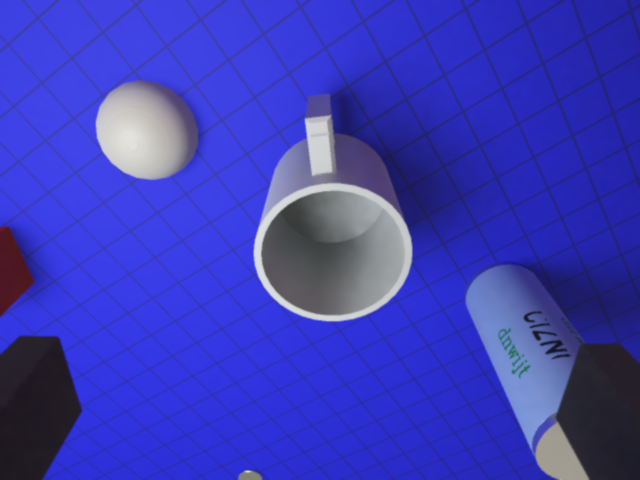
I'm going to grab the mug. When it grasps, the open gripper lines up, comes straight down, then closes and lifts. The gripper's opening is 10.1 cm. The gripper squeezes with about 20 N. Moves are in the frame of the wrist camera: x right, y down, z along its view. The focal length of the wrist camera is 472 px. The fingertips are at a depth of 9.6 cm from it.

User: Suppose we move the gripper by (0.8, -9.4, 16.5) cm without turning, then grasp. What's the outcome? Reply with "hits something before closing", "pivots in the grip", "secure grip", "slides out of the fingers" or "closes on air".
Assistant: secure grip
